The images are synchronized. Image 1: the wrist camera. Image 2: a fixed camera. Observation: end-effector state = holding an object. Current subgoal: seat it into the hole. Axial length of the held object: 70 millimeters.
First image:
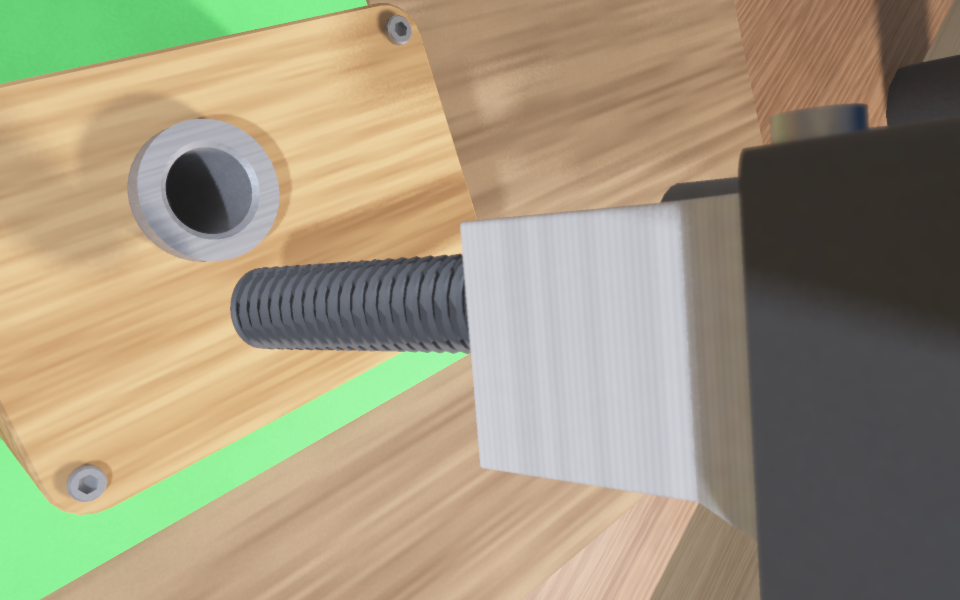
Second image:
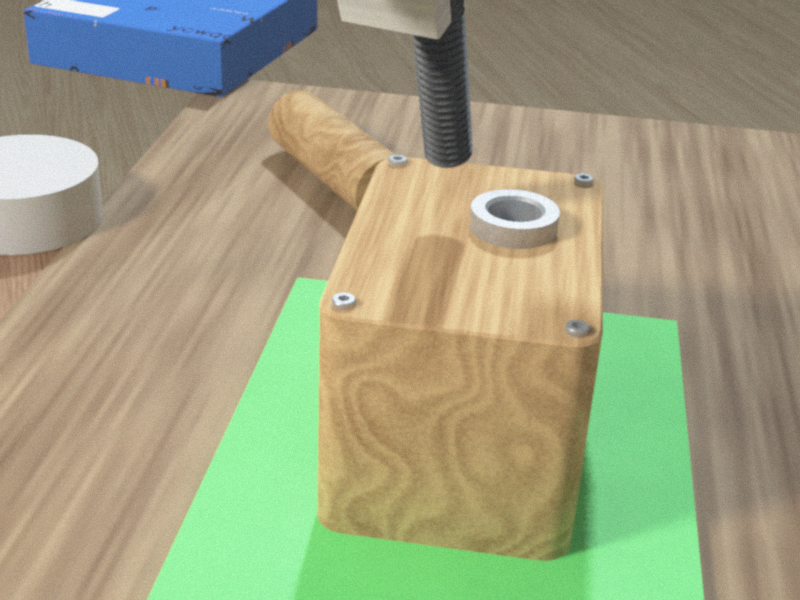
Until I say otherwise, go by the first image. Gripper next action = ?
Swing the object's rear end 19.3° toward the camera, pivoting on its leading end. Move the object 18 mm up in the image and 1 mm toward the camera. Then guide it straight in.
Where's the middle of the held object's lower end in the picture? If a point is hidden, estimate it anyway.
(261, 308)
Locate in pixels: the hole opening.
(212, 190)
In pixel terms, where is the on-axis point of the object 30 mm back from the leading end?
(429, 304)
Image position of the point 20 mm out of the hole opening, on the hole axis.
(264, 176)
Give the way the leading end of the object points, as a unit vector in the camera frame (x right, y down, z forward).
[-0.84, 0.02, 0.55]
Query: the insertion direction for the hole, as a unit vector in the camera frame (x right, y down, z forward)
[-0.61, -0.02, 0.79]
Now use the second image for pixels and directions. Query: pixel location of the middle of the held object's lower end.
(448, 153)
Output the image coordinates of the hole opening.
(515, 208)
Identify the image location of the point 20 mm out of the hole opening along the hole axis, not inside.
(523, 131)
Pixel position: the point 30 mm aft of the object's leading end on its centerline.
(440, 51)
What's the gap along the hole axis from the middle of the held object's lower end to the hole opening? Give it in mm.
11 mm
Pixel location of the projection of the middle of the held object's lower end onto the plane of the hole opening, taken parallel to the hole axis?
(445, 194)
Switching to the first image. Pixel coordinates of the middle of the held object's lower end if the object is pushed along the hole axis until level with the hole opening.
(233, 305)
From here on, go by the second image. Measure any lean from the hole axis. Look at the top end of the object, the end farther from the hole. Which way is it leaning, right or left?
Left
